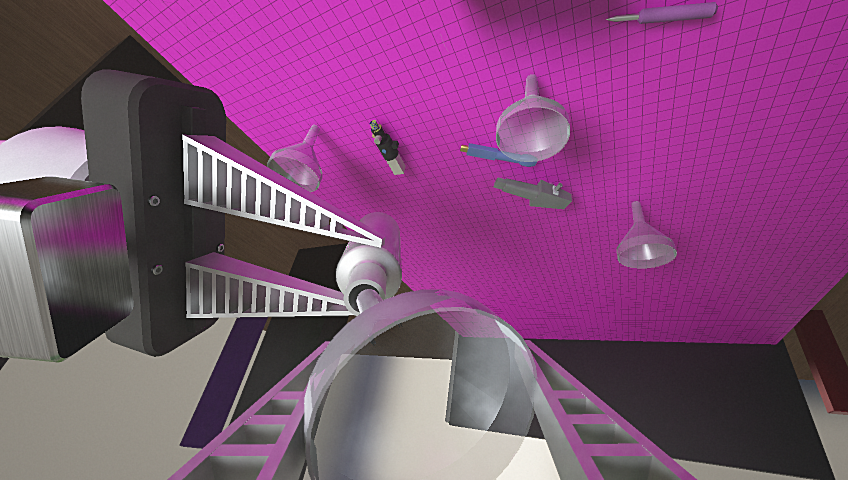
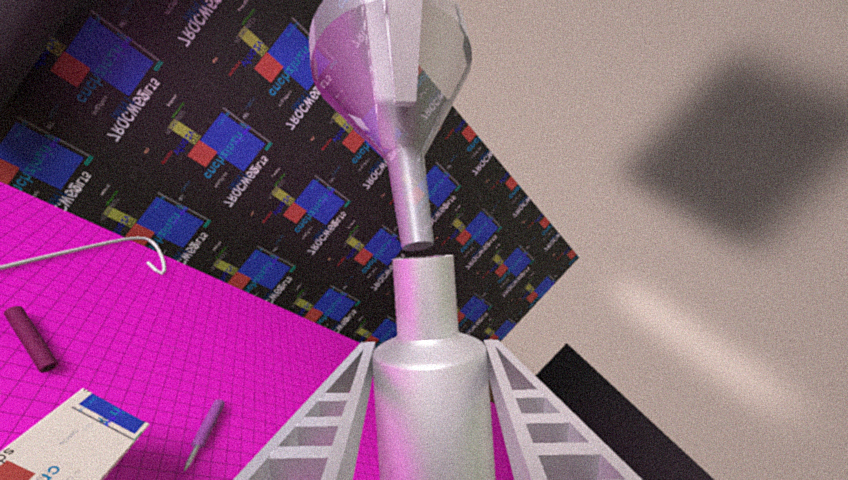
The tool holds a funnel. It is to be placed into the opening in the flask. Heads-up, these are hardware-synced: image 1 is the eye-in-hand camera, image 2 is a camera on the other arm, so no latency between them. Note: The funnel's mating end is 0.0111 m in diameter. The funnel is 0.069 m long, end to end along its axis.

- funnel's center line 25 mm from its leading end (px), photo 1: (383, 328)
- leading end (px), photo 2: (417, 246)
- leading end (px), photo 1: (368, 299)
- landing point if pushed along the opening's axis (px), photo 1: (368, 296)
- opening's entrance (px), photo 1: (364, 298)

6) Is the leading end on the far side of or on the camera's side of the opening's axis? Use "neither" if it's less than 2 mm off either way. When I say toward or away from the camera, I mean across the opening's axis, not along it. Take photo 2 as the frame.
neither

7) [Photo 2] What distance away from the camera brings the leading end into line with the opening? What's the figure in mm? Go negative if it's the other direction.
-1.5
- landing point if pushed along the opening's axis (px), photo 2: (418, 257)

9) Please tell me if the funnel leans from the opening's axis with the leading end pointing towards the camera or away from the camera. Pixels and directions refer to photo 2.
towards

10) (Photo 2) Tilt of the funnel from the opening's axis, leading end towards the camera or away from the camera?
towards
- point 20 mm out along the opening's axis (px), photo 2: (418, 184)
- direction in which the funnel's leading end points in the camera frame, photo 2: [0.14, 0.95, -0.29]
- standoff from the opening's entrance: 3.1 mm
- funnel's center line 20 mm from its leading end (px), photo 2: (408, 181)
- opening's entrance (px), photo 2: (422, 257)

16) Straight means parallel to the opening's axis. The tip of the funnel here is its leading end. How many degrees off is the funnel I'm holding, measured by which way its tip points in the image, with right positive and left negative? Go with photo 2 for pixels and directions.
4°
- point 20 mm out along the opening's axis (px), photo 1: (359, 323)

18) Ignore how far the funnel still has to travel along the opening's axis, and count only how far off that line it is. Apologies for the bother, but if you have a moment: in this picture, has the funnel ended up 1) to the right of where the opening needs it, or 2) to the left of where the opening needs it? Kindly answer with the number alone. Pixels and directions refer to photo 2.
2

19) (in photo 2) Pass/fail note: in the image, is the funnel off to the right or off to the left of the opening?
Off to the left

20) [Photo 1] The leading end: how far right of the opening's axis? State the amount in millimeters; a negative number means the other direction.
1.4

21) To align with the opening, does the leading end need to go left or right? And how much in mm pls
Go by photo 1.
1.4 mm left
